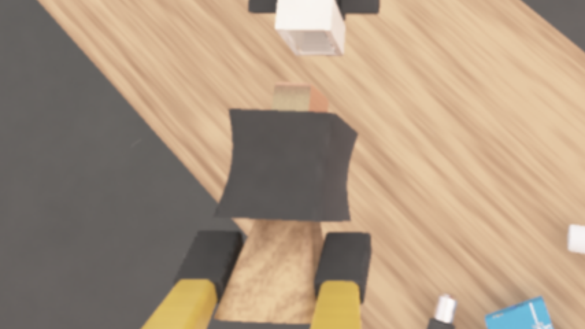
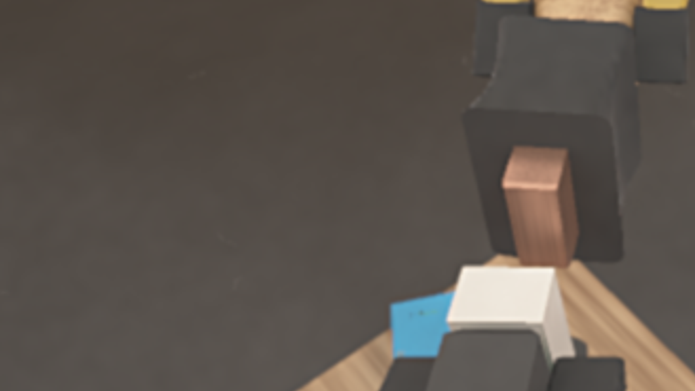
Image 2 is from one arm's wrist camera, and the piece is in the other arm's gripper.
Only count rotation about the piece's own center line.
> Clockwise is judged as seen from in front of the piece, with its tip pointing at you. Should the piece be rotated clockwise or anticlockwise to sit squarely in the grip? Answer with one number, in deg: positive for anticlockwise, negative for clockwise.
0
